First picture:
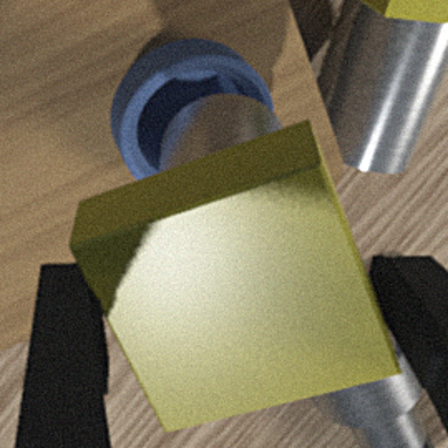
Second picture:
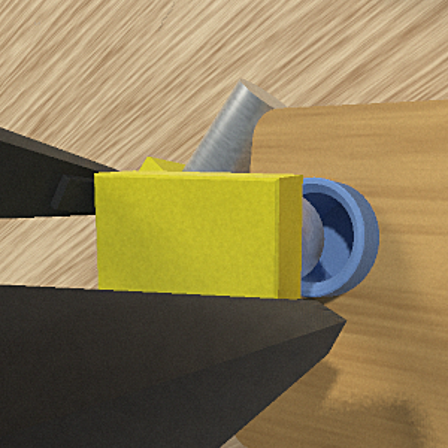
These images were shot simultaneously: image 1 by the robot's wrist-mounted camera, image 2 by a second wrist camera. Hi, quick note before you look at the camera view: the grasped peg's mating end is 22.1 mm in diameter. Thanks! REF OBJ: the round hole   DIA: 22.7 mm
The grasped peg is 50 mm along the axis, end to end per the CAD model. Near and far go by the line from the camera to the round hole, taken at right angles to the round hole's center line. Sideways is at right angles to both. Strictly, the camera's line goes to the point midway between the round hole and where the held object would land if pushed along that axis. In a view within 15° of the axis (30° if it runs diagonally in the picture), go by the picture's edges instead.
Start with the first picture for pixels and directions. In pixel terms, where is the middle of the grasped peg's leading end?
(223, 152)
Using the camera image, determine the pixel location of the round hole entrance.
(197, 130)
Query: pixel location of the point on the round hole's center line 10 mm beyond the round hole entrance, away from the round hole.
(214, 154)
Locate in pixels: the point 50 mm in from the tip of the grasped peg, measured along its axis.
(235, 311)
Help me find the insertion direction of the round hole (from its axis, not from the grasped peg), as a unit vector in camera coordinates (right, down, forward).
[-0.11, -0.50, 0.86]
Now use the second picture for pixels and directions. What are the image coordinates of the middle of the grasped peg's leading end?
(278, 236)
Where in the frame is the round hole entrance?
(308, 237)
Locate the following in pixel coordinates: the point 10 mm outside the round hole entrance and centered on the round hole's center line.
(288, 235)
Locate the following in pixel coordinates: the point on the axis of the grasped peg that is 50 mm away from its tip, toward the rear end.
(182, 276)
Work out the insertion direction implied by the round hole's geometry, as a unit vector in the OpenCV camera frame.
[0.54, 0.03, 0.84]
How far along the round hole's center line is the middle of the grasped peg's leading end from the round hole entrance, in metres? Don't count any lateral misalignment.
0.0117 m
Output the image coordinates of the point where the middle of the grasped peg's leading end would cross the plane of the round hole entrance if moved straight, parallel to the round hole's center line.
(303, 239)
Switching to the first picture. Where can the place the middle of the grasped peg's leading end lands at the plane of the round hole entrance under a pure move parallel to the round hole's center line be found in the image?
(204, 124)
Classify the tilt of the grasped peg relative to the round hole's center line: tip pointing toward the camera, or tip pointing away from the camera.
Away
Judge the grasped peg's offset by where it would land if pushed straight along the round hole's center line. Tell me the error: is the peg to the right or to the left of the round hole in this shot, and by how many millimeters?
To the right, 1.5 millimeters
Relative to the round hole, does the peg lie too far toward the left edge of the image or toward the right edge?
It lies too far toward the right edge.
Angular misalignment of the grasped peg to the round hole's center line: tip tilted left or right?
Right
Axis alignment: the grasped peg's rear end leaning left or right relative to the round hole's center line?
Left
